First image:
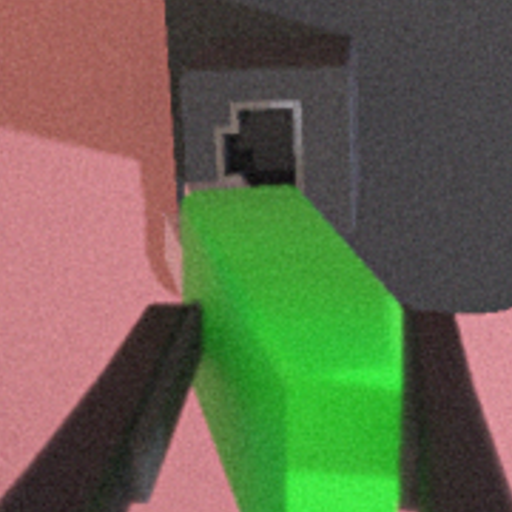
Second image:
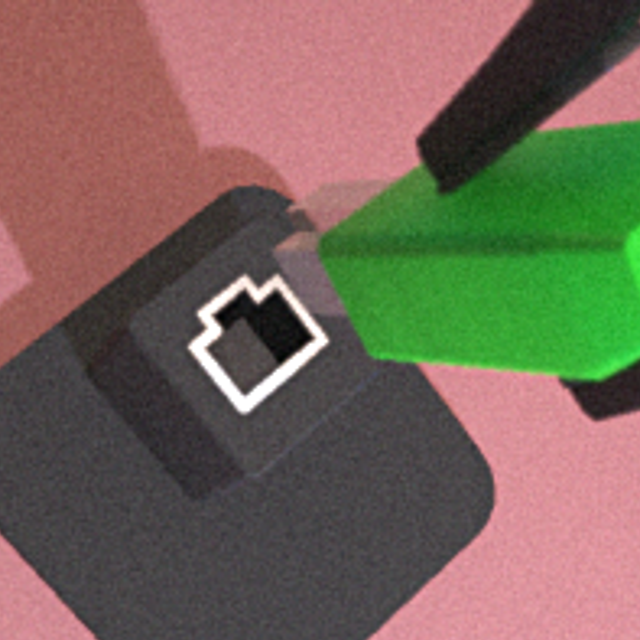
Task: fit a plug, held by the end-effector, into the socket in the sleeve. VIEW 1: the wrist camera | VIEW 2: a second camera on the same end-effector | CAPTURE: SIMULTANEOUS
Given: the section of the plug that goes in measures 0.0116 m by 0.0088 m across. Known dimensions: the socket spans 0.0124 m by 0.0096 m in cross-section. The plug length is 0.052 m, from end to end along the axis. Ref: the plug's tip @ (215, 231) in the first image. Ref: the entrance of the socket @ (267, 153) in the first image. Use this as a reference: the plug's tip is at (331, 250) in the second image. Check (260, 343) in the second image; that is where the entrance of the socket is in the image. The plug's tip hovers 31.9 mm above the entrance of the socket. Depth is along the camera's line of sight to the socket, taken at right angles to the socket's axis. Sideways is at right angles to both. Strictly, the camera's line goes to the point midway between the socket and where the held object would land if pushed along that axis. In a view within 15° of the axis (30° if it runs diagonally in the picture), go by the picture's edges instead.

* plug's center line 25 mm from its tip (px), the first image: (262, 314)
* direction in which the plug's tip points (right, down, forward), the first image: [-0.29, -0.24, 0.93]
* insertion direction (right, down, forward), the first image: [0.01, -0.25, 0.97]
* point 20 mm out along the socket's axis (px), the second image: (314, 300)
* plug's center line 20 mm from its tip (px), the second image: (445, 249)
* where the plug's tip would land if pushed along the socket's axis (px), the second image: (241, 327)
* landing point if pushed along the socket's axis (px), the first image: (247, 159)
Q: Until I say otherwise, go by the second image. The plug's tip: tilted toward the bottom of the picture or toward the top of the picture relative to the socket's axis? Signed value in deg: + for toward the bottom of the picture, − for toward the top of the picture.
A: -14
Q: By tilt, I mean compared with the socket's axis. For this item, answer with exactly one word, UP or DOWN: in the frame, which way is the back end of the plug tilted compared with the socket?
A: DOWN
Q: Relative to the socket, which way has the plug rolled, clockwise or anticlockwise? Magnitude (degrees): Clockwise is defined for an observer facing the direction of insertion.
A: 3 deg clockwise
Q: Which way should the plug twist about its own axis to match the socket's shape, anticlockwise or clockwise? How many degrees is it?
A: 3 deg anticlockwise
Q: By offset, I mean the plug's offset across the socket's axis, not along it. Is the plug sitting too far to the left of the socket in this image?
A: Yes
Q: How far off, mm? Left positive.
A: 2.3 mm
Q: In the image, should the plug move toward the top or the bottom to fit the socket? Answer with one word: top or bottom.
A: bottom
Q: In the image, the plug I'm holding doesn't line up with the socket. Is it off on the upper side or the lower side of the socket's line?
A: upper
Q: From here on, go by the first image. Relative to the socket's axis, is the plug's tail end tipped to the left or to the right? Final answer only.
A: right
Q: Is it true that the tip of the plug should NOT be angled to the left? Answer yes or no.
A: yes
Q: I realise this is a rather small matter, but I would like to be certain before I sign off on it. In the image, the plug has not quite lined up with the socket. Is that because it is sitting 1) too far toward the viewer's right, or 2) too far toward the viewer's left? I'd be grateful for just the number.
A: 2
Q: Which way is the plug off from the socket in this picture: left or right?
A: left
